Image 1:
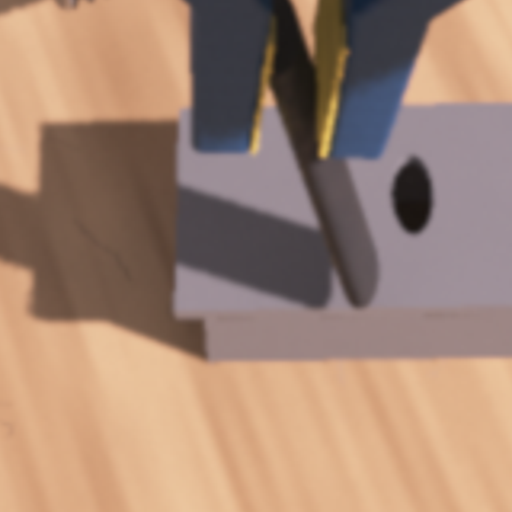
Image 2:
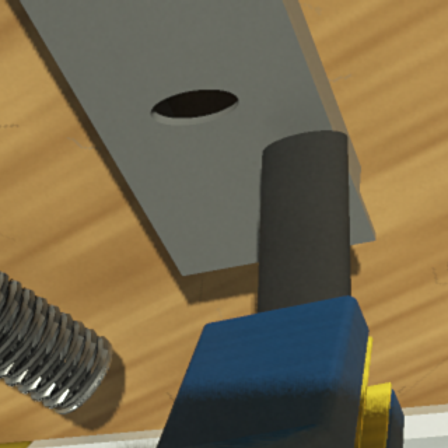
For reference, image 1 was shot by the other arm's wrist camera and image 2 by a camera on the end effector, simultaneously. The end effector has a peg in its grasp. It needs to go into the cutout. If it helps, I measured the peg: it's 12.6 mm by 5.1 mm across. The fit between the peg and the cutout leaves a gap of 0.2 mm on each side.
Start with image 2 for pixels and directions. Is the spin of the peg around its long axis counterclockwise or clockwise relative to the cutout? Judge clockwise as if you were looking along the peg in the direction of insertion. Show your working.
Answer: Across its leading end, its midline runs from (264, 154) to (346, 136)
Matched to the cutout, that would run from (263, 153) to (346, 137)
So it's rolled about 2° counterclockwise
So: counterclockwise
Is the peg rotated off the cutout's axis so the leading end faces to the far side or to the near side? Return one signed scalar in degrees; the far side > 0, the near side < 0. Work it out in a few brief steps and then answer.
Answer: Leading end at (304, 145)
20 mm back along its center line: (304, 261)
If it were straight, that would be at (292, 242)
The difference has a component of 19.0 px to the far side
At about 5.63 px/mm, that's 19.0 / 5.63 = 3.4 mm
Its rear end leans asin(3.4 / 20) = 10° that way, so its leading end points to the near side
So: -10
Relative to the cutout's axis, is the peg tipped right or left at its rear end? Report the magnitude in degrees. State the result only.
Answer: 6° right
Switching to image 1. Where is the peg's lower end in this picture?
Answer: (358, 267)
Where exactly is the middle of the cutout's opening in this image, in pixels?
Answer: (412, 194)
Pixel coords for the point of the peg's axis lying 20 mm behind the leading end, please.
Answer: (325, 172)
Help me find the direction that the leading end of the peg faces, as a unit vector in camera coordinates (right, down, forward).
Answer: [0.24, 0.60, 0.76]
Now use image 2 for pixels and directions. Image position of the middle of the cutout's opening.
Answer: (194, 107)
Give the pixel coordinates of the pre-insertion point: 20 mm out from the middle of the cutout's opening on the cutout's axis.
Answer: (171, 200)
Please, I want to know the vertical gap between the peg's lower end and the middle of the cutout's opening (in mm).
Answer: 3.6
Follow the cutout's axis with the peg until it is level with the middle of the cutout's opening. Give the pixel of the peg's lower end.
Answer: (306, 129)
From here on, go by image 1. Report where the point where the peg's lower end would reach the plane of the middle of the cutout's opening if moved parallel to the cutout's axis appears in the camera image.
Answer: (358, 284)
